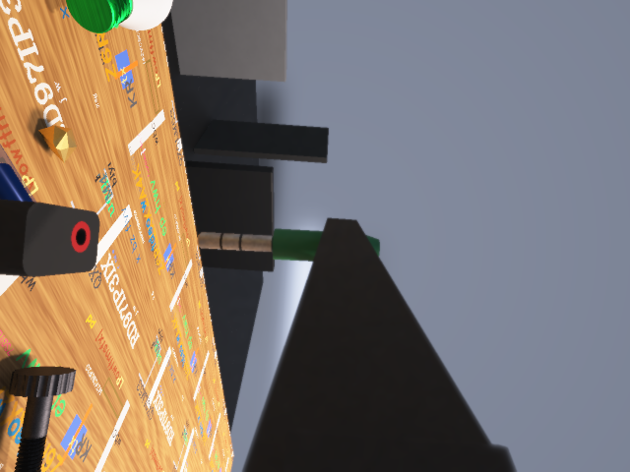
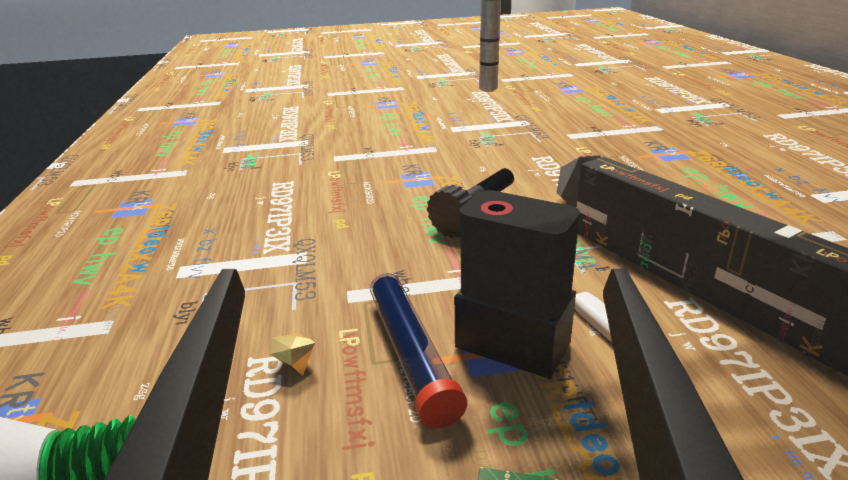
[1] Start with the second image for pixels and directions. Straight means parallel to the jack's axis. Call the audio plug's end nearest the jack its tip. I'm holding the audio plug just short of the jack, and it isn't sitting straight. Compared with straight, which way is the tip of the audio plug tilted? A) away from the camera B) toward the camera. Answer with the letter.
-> A

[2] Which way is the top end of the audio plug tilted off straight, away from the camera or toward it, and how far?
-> Toward the camera, 2 degrees

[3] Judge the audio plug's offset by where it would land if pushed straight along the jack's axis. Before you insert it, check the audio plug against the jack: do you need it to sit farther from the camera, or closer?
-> Farther

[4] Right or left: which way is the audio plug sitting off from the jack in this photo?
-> left

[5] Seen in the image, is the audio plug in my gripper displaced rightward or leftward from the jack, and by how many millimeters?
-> Leftward, 4 mm
